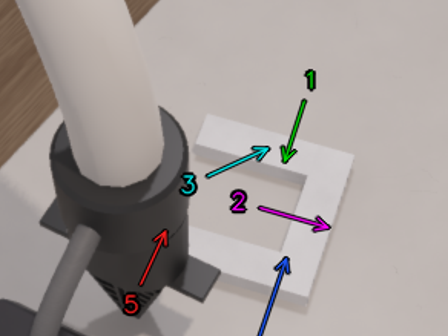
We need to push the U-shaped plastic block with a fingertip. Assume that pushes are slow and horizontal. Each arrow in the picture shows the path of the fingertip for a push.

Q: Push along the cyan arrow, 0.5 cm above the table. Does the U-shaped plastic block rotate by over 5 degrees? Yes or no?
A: Yes
